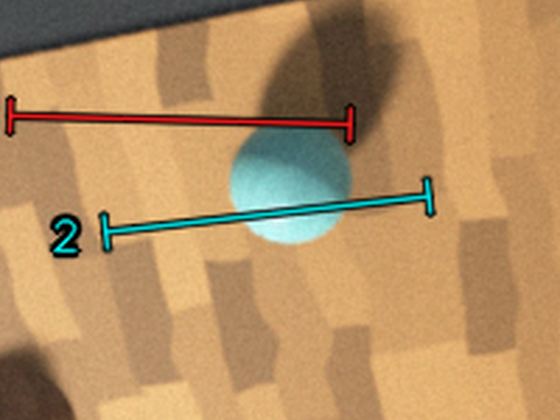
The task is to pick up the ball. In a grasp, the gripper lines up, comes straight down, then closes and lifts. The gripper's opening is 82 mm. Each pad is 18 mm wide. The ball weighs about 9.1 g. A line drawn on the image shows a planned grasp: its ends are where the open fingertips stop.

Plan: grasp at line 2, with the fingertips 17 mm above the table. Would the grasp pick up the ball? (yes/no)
yes
